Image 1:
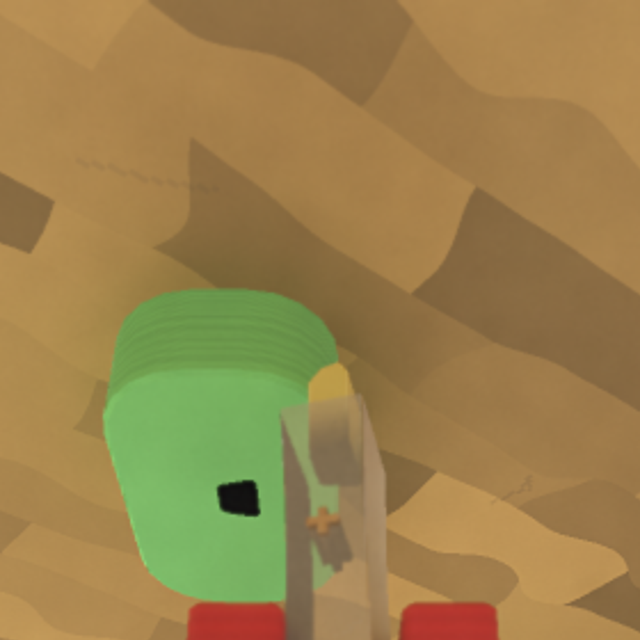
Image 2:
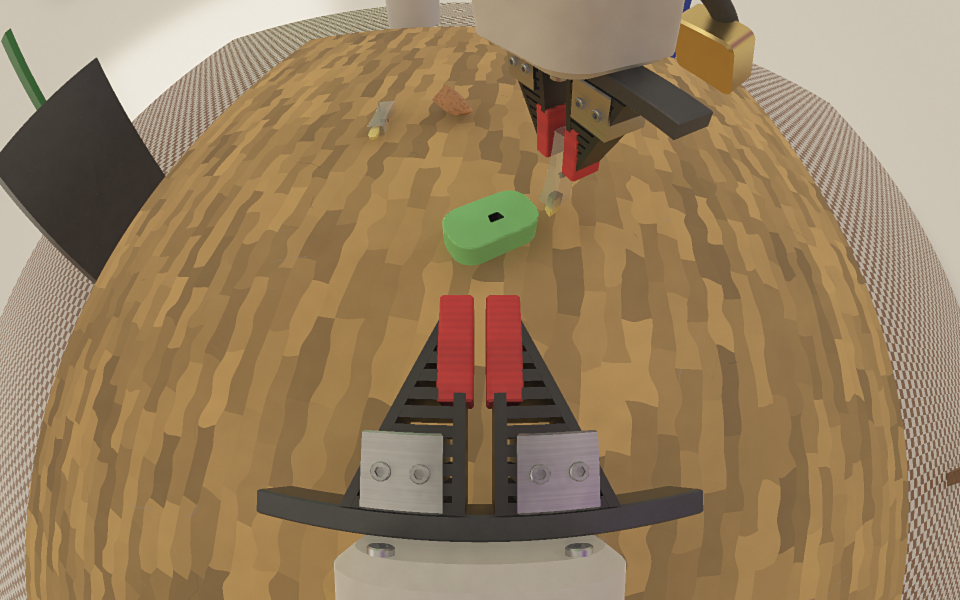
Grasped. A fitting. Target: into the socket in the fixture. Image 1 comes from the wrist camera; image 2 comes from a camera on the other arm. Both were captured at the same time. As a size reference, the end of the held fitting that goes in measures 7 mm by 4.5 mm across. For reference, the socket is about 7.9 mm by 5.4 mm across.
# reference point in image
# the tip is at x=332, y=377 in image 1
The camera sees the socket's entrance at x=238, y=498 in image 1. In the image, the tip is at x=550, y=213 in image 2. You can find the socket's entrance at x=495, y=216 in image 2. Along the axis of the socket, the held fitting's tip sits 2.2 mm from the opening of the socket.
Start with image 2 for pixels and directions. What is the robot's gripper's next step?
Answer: Swing the fitting's tail end 3 degrees to the left, pivoting on its tip. Twist it 13 degrees clockwise, as seen from its tail end. Shift the fitting 26.8 mm to the left and 5.3 mm nearer to the camera. Then push it straight in.

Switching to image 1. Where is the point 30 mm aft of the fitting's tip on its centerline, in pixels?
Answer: x=339, y=603

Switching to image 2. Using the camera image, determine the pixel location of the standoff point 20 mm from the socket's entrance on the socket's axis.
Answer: x=496, y=186

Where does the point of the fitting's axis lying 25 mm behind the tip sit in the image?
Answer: x=560, y=175

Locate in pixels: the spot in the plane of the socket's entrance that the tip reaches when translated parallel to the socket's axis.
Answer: x=549, y=216

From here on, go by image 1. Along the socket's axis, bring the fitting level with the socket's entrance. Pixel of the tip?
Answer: x=332, y=362
